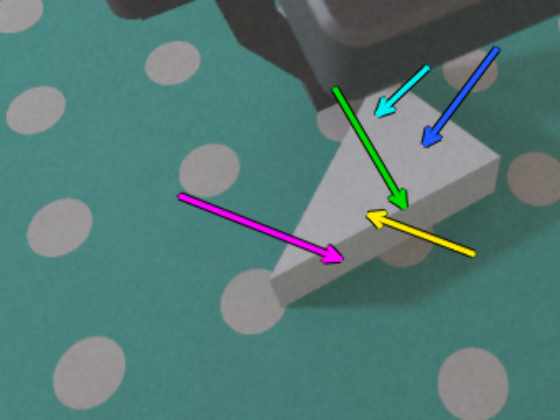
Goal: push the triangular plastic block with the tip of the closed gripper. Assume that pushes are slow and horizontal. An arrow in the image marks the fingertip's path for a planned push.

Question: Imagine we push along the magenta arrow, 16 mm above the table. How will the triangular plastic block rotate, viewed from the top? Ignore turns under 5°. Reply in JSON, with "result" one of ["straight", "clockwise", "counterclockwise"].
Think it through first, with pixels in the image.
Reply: The push goes from [180, 196] to [339, 258].
In the image, it goes mostly right.
The center of mass is at [388, 180].
The push's line passes below the center of mass.
Pushing right, below the center of mass, turns it counterclockwise.
Answer: {"result": "counterclockwise"}
